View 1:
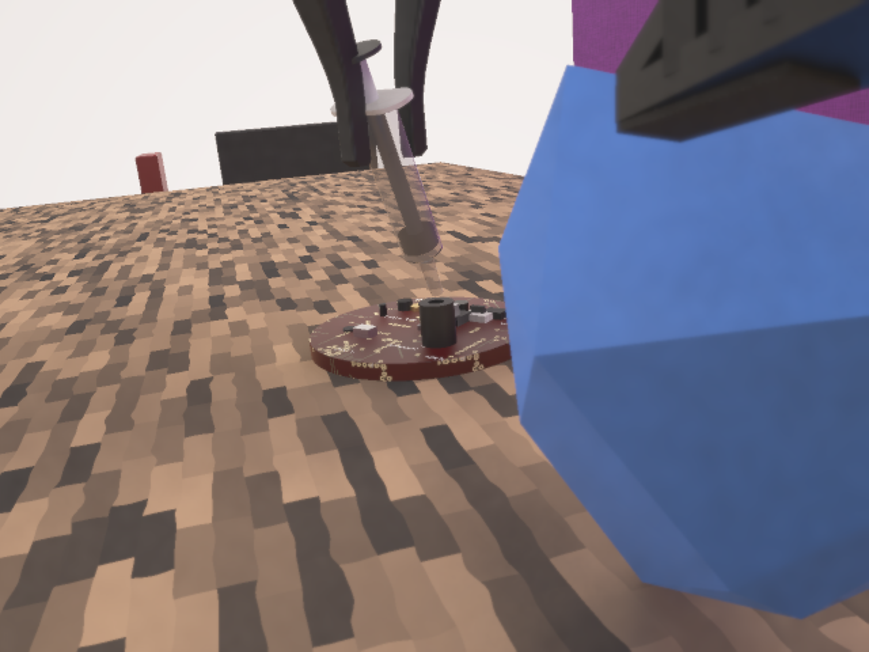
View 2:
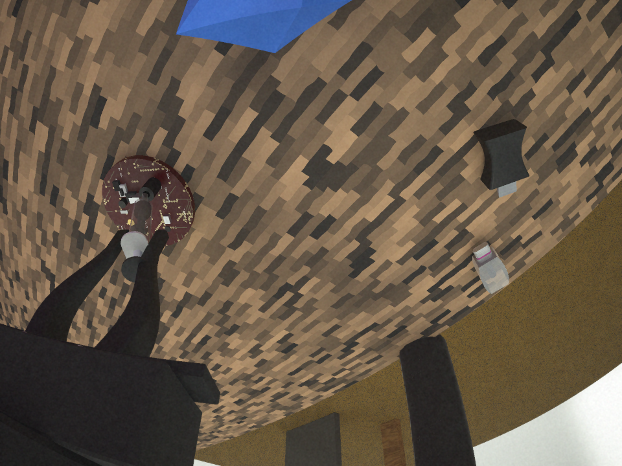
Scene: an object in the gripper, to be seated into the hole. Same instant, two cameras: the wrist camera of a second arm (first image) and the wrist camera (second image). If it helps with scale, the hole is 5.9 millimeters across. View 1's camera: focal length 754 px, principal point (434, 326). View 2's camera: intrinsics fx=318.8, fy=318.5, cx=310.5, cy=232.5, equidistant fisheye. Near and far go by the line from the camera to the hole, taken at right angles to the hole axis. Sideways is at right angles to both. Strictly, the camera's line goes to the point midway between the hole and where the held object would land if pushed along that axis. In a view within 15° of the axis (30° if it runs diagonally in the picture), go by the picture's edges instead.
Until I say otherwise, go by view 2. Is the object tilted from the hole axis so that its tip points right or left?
left
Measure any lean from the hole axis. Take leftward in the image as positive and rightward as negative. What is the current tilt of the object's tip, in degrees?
13.4°
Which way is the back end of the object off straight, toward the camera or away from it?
Toward the camera, by 17.5°.
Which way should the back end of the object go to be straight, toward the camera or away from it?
Away from the camera, by 17.5°.
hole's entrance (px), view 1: (436, 301)
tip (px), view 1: (437, 292)
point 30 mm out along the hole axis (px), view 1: (429, 217)
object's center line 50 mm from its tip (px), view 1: (392, 165)
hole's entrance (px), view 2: (146, 194)
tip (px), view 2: (144, 195)
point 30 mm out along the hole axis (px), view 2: (129, 217)
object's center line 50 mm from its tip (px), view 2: (139, 232)
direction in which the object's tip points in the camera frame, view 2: [-0.37, -0.55, 0.75]
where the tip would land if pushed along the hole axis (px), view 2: (146, 193)
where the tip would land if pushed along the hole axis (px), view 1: (438, 302)
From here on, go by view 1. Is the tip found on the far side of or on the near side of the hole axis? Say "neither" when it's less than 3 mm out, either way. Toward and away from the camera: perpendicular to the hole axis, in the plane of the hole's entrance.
neither
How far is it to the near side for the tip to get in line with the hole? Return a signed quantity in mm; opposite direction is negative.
-1
